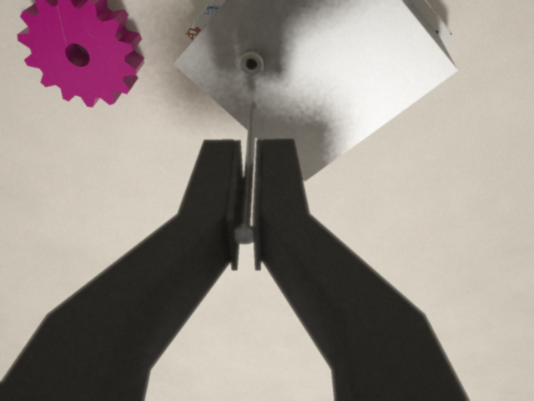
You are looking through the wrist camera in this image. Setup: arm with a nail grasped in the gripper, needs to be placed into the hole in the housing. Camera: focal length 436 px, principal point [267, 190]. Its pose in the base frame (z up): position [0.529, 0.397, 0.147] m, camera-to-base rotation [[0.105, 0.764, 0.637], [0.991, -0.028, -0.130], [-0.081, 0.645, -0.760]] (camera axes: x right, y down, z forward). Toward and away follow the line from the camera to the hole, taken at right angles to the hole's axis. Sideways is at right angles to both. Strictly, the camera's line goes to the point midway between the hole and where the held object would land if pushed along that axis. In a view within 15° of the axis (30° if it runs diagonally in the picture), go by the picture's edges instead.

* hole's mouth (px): [251, 64]
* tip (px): [253, 101]
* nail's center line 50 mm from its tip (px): [244, 228]
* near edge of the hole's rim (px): [253, 59]
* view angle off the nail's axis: 29°
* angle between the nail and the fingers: 0°
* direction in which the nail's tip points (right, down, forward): [0.01, -0.65, 0.76]
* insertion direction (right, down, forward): [0.13, -0.60, 0.79]
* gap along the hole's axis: 0 mm
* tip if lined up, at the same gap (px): [251, 65]
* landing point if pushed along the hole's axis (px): [253, 101]
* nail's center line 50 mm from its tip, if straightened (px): [212, 216]

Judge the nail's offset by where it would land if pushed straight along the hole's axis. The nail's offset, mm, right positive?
4 mm

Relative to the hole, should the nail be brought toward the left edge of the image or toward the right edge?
It should be brought toward the left edge.

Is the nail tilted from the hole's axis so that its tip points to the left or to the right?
left

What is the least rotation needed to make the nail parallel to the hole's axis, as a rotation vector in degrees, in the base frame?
[7, -4, 0]

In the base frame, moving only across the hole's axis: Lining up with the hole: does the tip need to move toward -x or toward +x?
-x

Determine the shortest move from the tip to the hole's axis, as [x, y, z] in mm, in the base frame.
[-10.7, 0.6, -0.6]

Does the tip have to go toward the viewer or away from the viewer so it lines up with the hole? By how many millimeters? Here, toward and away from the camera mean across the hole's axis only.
toward, 10 mm

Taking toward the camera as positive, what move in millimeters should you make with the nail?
10 mm
